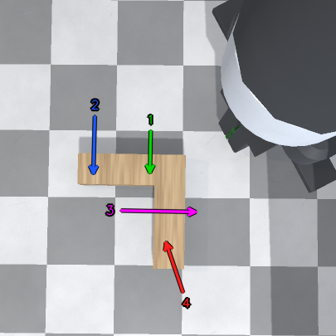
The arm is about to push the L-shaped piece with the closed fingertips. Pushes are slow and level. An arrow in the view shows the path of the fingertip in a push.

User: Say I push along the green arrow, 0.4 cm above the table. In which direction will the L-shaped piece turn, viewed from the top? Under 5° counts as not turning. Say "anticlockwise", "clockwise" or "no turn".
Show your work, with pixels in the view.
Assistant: The push goes from (150, 131) to (149, 172).
In the view, it goes mostly down.
The center of mass is at (148, 194).
The push's line passes through the center of mass.
Pushing down, through the center of mass, slides it with almost no turn.
Answer: no turn
